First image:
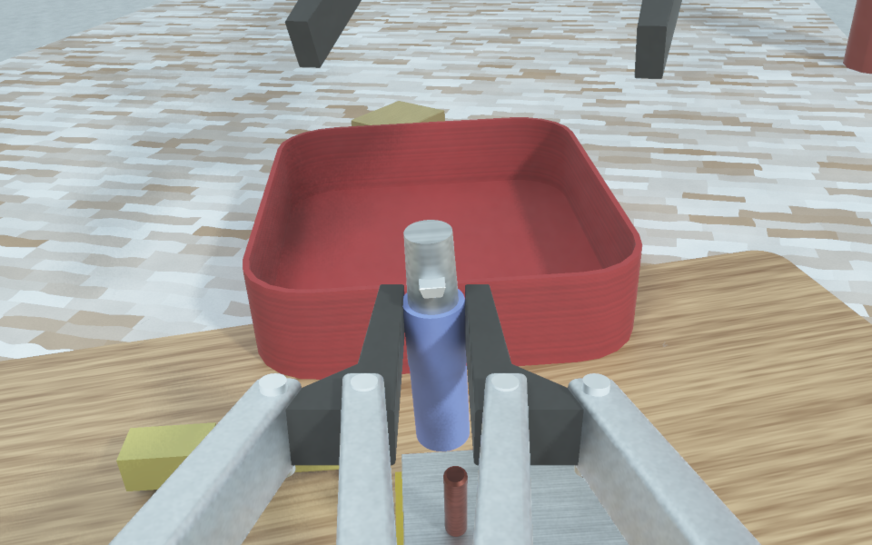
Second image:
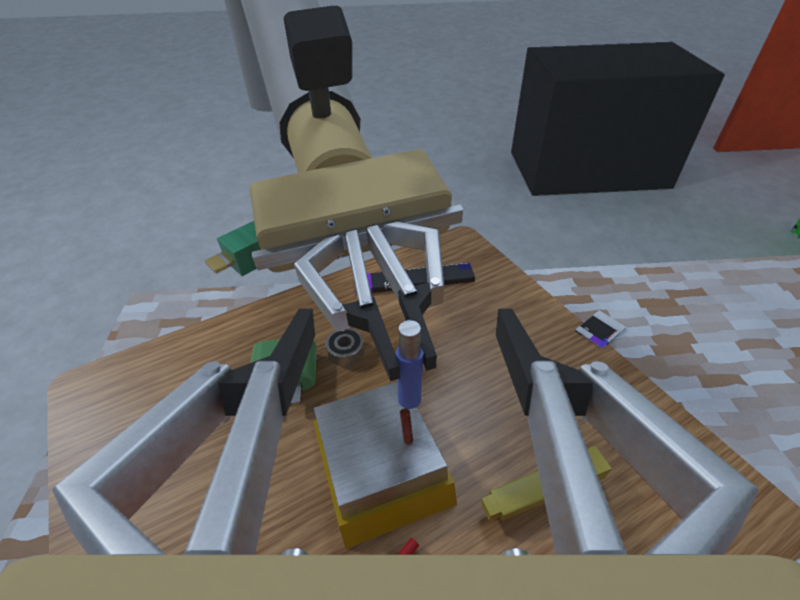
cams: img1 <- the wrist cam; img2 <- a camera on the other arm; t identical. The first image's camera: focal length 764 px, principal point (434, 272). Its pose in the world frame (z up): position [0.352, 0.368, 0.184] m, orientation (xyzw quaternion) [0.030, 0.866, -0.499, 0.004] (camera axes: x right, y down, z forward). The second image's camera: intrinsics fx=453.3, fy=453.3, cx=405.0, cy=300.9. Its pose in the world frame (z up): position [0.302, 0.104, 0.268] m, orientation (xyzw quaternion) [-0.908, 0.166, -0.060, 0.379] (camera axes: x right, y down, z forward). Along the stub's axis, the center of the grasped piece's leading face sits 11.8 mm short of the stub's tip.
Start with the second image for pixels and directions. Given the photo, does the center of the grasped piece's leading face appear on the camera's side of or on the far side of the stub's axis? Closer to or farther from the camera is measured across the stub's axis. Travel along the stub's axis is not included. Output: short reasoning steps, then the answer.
The second image: leading end at (409, 399), stub at (404, 411)
The first image: leading end at (443, 432), stub at (455, 474)
Let g be the gap along the axis, d the offset away from the second image's camera, and s the offset to the right in the second image
s ≈ 3.4 mm
In the second image it looks 5.8 mm out along the axis: 0.68 g + 0.73 d - 0.01 s = 5.8
In the first image it looks 9.5 mm out along the axis: 0.55 g - 0.82 d + 0.16 s = 9.5
Solving: g = 11.8 mm, d = -3.0 mm
=> Camera's side

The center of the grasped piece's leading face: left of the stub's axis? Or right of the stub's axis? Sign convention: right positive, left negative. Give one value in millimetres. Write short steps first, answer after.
Leading end at (409, 399), stub at (404, 411)
Gap along the axis ≈ 11.8 mm
Pushed straight on, it lands at (411, 414)
Its miss has a component of 6.2 px right
Scale that way ≈ 1.81 px/mm
Offset = 6.2 / 1.81 = 3.4 mm
=> 3.4

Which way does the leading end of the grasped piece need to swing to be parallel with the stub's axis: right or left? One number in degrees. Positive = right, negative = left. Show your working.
Leading end at (409, 399)
50 mm back along its center line: (409, 334)
If it were straight, that would be at (400, 324)
The difference has a component of 7.3 px right
At about 2.14 px/mm, that's 7.3 / 2.14 = 3.4 mm
Its rear end leans asin(3.4 / 50) = 4° that way, so its leading end points left
=> 4

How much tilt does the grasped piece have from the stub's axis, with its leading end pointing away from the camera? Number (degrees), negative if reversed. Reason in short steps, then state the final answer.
If it were straight, the grasped piece would be seen about 44° from end-on
It's seen about 35° from end-on
Its rear end leans 44 - 35 = 9° towards the camera, so its leading end points away from the camera
=> 9
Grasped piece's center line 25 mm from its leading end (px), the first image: (436, 349)
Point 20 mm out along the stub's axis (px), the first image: (454, 424)
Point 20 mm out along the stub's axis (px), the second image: (401, 385)
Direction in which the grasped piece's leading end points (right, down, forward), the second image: [0.01, 0.74, 0.67]
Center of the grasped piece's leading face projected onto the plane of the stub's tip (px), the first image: (443, 461)

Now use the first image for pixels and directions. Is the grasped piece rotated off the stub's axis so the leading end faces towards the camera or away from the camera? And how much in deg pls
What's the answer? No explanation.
10° towards

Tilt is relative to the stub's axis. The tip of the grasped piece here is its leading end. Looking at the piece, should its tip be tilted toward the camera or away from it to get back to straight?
away
